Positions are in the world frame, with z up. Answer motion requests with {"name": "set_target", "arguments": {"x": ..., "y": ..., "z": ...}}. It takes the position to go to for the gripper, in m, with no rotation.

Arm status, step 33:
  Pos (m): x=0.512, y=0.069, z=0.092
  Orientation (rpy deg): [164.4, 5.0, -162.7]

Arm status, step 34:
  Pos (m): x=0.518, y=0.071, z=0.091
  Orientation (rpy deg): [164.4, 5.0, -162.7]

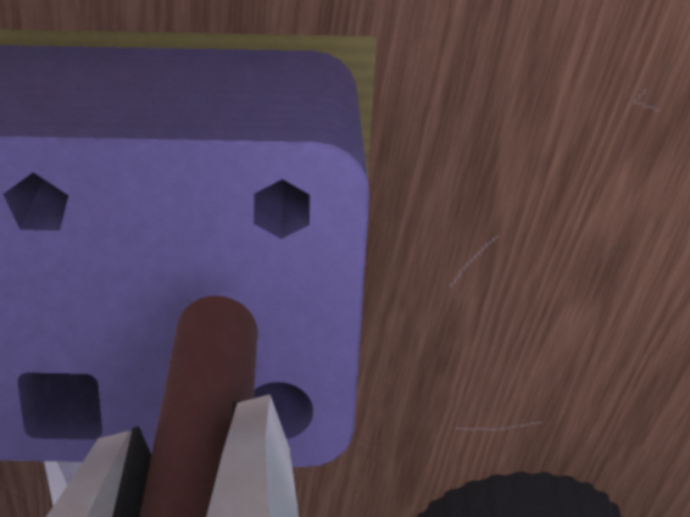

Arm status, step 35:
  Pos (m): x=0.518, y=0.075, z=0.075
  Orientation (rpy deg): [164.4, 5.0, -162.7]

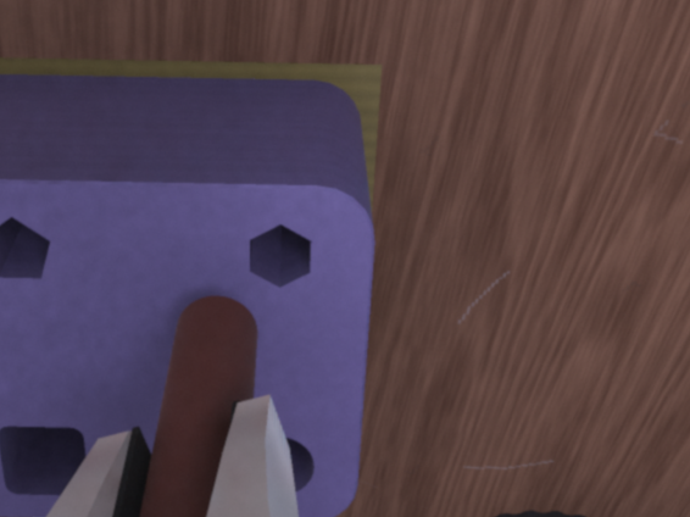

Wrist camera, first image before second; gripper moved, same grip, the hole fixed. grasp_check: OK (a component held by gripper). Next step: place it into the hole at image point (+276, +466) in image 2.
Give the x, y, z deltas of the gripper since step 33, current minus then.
x=0.006, y=0.006, z=-0.017
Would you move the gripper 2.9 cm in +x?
{"name": "set_target", "arguments": {"x": 0.547, "y": 0.075, "z": 0.075}}
